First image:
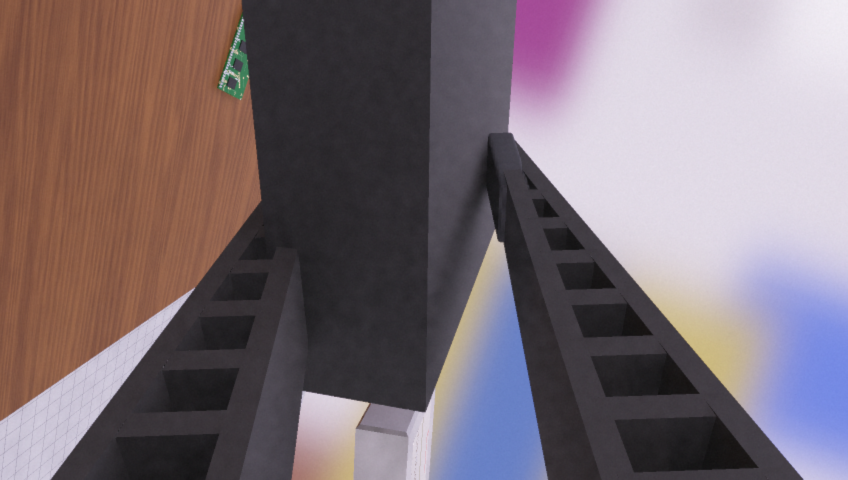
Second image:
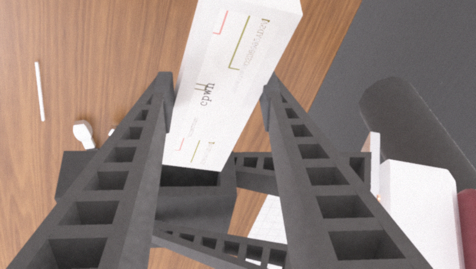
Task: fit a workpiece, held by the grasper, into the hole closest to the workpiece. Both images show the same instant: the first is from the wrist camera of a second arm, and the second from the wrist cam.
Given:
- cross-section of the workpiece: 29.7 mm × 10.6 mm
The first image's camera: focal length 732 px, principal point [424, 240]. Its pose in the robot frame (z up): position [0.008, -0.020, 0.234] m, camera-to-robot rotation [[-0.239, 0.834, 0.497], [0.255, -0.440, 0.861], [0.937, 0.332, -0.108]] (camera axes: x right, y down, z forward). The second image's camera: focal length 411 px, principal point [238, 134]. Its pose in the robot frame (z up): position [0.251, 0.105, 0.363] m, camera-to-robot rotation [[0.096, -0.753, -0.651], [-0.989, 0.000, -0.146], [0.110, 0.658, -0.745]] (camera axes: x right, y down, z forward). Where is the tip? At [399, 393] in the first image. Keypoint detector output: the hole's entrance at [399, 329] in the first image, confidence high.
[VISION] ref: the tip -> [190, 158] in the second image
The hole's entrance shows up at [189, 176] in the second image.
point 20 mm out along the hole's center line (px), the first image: [400, 407]
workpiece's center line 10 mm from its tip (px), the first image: [397, 434]
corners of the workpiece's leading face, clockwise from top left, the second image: [160, 146], [218, 154], [219, 170], [159, 163]
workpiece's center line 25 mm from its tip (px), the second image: [202, 128]
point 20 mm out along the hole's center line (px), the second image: [190, 154]
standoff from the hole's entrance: 16.4 mm
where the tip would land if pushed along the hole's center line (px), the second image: [189, 175]
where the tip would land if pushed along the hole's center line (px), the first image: [399, 329]
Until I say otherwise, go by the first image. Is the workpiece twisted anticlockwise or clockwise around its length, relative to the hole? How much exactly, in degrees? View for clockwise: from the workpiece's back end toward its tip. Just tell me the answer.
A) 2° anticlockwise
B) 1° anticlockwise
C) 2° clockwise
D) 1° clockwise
C
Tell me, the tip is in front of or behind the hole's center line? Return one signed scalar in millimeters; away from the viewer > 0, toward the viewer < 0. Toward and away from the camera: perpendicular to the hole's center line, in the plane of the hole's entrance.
+0.3
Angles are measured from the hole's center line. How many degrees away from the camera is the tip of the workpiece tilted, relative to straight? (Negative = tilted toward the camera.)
10°
